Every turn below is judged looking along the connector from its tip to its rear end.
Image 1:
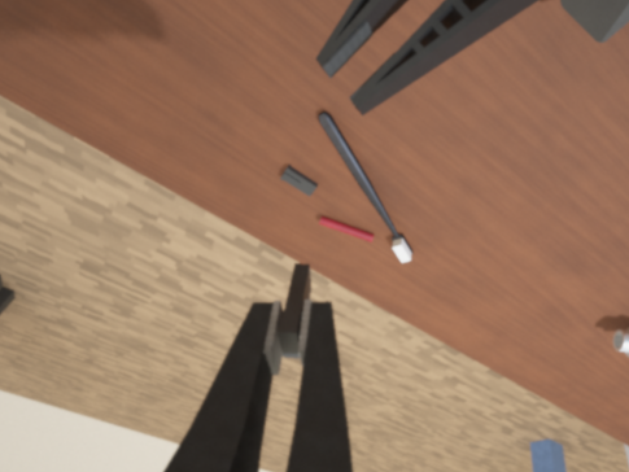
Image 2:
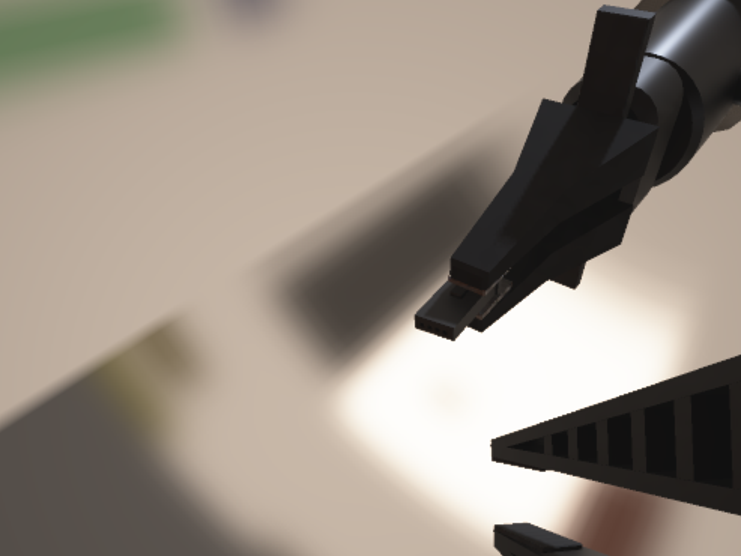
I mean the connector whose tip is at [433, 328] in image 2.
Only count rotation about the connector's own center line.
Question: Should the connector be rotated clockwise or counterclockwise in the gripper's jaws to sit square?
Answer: clockwise

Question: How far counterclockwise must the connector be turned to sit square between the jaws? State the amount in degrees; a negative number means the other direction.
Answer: -5
